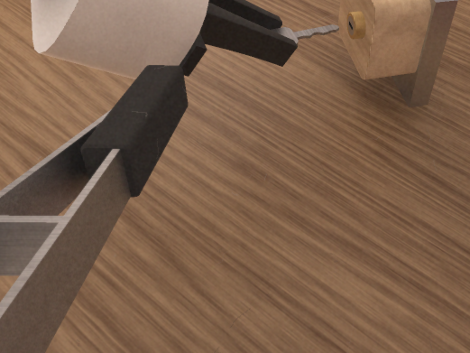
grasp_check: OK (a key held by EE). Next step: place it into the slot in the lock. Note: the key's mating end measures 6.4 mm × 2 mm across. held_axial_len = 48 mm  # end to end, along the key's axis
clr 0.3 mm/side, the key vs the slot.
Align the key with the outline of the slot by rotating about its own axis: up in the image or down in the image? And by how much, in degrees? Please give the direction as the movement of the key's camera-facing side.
Can't tell exactly from this view: somewhere between 27.0° up and 19.0° down. A closer look or another angle would help.

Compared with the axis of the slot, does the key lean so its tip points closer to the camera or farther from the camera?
Farther

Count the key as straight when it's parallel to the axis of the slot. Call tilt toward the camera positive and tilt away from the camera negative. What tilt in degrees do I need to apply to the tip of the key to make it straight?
+6.1°

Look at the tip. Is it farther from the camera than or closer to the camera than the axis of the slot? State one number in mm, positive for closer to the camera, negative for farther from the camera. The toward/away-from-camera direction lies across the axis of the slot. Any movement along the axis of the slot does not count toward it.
-0.4

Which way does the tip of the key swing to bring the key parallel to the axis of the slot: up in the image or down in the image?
Down

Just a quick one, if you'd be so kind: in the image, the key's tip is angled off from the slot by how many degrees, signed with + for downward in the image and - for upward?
-4.7°

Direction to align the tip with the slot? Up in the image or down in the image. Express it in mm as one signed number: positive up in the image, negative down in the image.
0.5

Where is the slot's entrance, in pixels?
x=350, y=25

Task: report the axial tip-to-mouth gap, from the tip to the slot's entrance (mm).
8.1

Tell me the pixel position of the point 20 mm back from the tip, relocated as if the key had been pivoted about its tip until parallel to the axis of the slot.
x=307, y=31

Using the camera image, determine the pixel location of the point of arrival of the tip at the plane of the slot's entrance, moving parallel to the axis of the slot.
x=350, y=26
